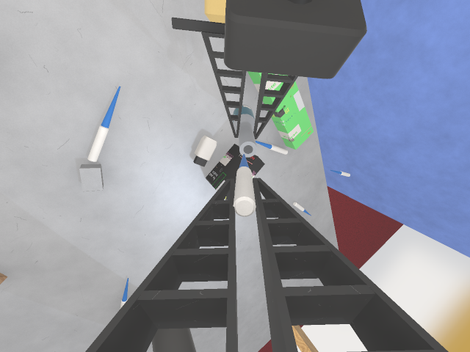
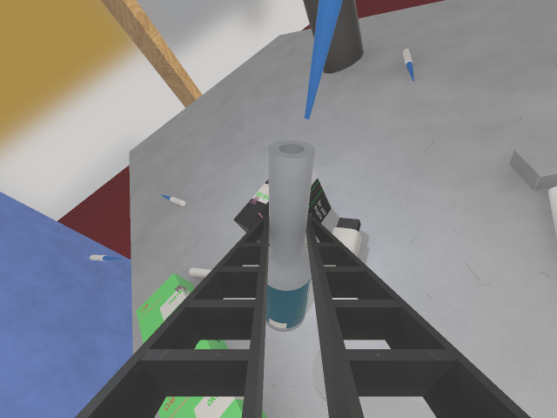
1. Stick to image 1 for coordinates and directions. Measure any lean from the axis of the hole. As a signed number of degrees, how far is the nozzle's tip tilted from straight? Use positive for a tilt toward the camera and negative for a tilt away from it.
-16°
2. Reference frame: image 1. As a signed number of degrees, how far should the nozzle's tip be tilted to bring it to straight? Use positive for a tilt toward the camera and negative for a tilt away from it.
+16°
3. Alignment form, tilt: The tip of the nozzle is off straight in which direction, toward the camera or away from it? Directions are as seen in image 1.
The tip is off straight by 16° away from the camera.
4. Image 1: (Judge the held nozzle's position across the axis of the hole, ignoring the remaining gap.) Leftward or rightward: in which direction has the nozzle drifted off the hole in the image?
Leftward
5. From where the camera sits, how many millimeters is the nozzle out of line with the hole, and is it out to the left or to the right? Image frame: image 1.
4 mm, to the left
